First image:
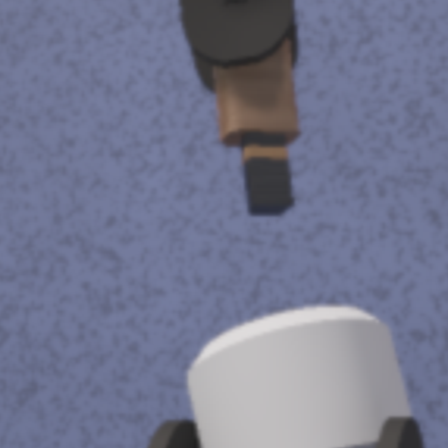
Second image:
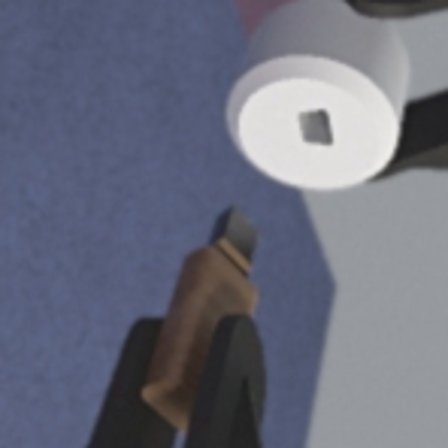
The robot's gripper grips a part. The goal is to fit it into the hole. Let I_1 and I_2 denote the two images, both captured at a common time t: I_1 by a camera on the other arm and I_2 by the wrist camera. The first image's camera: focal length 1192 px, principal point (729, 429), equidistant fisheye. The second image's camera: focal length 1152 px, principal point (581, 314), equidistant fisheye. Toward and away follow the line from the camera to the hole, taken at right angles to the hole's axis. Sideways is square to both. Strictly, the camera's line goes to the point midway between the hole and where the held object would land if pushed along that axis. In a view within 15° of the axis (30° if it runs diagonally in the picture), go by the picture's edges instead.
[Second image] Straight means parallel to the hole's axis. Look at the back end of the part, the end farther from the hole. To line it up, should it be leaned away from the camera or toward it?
Away

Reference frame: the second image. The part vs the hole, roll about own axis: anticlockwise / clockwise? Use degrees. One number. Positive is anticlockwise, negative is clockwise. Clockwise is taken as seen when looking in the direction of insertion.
29

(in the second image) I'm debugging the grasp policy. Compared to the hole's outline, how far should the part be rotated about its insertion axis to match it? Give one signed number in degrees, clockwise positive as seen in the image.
29°

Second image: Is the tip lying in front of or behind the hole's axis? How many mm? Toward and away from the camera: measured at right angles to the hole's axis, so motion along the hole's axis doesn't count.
2.9 mm behind
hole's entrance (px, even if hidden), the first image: (294, 333)
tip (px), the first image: (269, 210)
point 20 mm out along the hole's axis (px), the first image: (261, 174)
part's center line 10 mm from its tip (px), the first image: (260, 137)
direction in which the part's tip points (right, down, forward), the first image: [0.22, 0.97, -0.09]
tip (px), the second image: (237, 223)
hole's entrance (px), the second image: (315, 128)
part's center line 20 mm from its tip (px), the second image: (203, 339)
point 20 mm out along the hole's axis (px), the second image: (287, 232)
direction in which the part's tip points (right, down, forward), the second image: [-0.01, -0.72, 0.70]
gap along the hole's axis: 18.1 mm
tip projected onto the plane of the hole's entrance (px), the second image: (265, 130)
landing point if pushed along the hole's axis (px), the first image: (300, 348)
